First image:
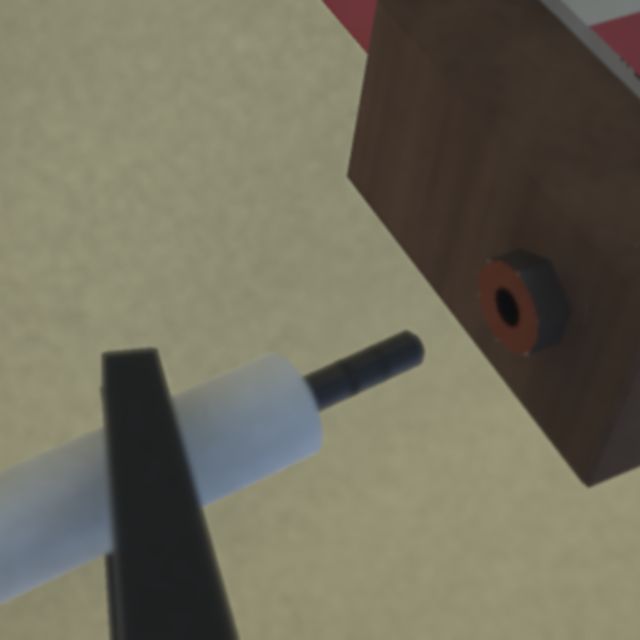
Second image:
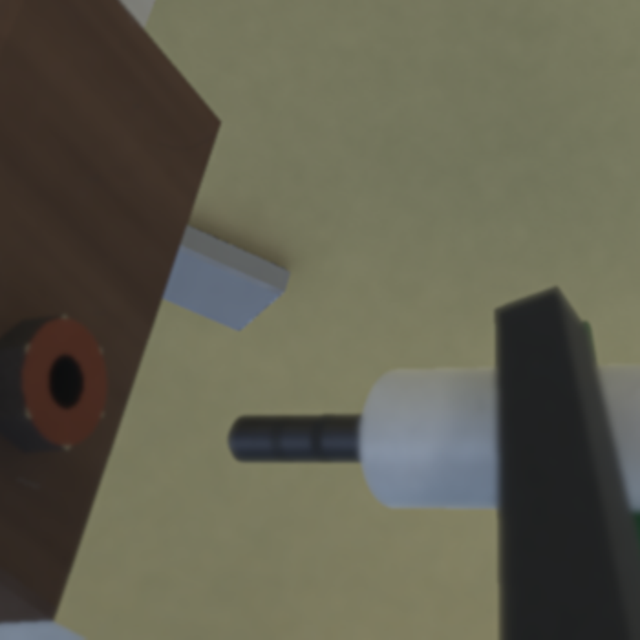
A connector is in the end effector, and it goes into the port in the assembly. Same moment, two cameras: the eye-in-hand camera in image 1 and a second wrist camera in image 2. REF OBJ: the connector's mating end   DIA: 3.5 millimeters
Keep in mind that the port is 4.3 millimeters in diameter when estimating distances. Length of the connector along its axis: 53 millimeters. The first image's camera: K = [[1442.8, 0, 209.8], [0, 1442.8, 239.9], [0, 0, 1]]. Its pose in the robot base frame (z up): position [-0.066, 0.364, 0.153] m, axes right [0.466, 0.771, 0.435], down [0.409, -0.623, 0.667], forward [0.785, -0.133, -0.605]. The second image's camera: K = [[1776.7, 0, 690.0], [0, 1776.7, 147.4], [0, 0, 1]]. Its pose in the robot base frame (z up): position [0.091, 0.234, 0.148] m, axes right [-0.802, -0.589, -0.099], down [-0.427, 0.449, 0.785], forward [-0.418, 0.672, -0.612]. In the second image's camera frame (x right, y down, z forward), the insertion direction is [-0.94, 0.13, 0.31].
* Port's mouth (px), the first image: (507, 307)
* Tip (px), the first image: (416, 345)
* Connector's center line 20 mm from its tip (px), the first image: (234, 429)
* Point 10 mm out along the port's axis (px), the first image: (423, 337)
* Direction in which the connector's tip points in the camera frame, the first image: [0.86, -0.34, 0.38]
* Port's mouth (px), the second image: (65, 381)
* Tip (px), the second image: (237, 438)
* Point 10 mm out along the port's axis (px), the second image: (175, 370)
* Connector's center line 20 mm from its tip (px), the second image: (469, 437)
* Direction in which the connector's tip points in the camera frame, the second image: [-0.93, 0.06, 0.37]
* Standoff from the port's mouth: 13.9 mm
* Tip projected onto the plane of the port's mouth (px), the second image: (85, 452)
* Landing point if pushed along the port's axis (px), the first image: (538, 302)
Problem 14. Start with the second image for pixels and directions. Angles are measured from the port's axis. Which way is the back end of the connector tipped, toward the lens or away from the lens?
Toward the lens
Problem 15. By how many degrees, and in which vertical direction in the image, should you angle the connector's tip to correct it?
4° down
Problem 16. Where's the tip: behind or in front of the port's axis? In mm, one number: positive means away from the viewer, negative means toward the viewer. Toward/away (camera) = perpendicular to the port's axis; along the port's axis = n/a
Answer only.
1.9
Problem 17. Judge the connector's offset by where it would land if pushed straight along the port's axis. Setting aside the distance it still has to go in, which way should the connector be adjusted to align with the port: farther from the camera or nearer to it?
Nearer
